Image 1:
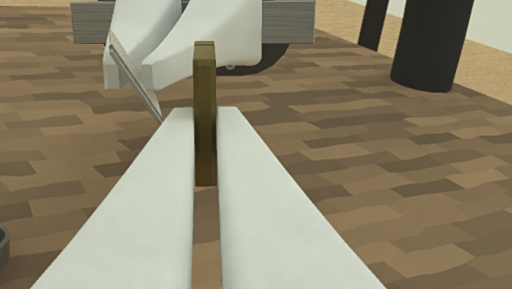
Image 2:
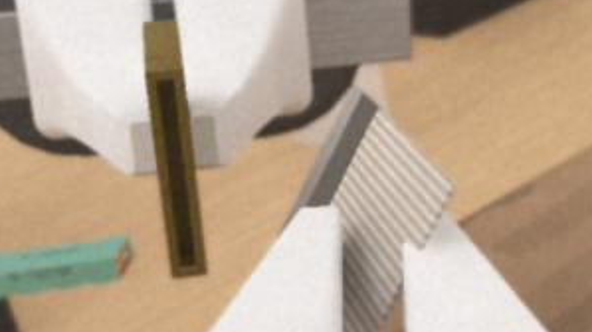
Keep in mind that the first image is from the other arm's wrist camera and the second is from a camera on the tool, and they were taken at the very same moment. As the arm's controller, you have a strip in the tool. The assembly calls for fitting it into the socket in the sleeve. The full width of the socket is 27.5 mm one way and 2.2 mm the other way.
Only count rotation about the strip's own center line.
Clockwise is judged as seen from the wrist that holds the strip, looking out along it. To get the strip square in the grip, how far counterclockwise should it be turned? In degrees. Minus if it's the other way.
30.0
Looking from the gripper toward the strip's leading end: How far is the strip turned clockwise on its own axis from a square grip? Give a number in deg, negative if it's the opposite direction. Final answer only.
30.0
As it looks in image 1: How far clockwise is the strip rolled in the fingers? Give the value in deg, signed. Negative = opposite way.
-30.0
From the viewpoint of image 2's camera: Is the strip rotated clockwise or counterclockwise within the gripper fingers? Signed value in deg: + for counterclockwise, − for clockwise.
-30.0
